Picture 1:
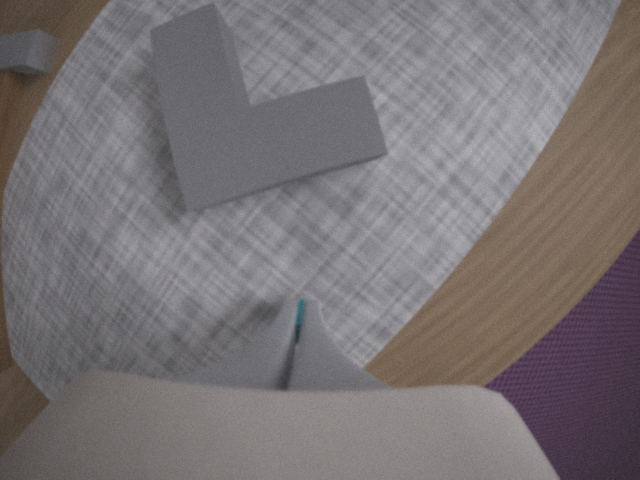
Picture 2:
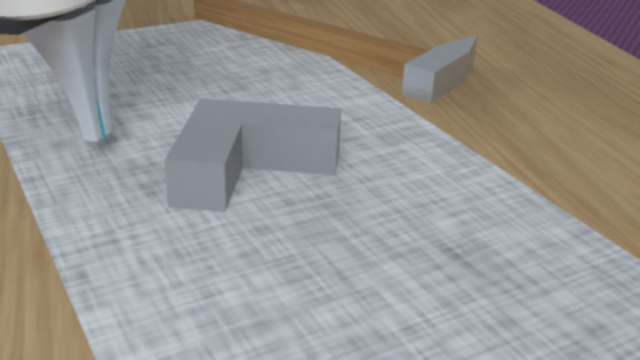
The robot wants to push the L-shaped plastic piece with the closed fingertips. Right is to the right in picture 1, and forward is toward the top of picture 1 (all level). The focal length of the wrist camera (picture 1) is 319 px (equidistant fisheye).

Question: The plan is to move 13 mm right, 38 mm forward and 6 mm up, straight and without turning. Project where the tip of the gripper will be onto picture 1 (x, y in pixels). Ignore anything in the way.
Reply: (335, 218)

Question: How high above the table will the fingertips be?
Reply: 18 mm

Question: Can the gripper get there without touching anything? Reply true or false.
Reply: true

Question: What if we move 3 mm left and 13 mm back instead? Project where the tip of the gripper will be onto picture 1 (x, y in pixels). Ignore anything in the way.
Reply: (296, 335)

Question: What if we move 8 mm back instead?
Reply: (302, 325)

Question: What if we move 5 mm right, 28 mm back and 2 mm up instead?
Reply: (313, 368)
